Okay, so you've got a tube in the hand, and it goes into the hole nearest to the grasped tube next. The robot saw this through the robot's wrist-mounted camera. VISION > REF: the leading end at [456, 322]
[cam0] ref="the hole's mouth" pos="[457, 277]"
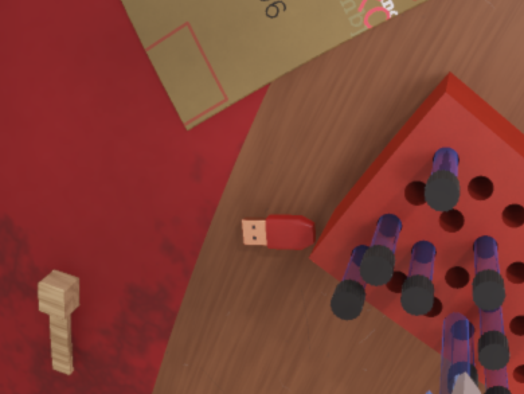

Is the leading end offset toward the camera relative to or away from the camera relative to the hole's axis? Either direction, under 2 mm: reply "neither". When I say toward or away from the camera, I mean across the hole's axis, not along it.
neither
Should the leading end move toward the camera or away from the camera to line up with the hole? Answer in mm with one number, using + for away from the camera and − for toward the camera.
0.1
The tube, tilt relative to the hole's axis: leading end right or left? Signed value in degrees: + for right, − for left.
0
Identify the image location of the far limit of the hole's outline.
[457, 288]
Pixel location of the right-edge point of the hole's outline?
[469, 277]
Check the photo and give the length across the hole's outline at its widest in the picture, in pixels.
25 px
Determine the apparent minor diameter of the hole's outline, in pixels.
22 px
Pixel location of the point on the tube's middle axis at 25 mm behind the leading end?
[455, 364]
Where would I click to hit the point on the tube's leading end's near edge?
[456, 312]
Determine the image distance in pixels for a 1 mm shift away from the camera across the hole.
2.4
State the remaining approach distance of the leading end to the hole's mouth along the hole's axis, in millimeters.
34.9 mm
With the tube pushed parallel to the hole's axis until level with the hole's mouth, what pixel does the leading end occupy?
[457, 277]
